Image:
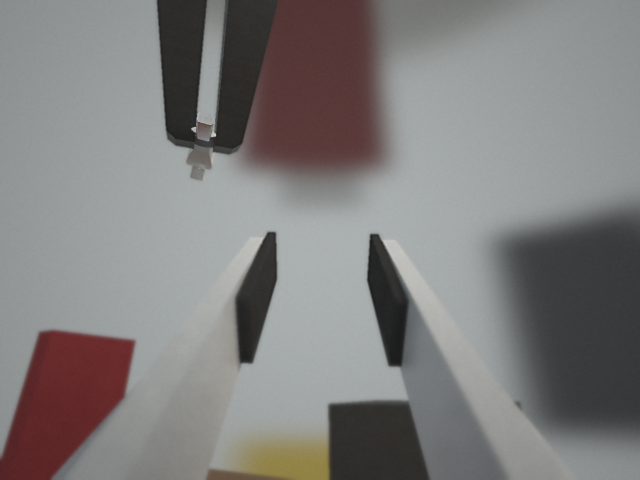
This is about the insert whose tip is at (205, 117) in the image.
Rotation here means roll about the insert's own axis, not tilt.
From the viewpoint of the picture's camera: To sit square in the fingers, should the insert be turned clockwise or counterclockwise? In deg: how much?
counterclockwise, 5 degrees
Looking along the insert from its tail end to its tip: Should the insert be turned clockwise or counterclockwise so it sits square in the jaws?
clockwise
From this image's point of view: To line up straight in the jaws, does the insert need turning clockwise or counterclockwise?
counterclockwise
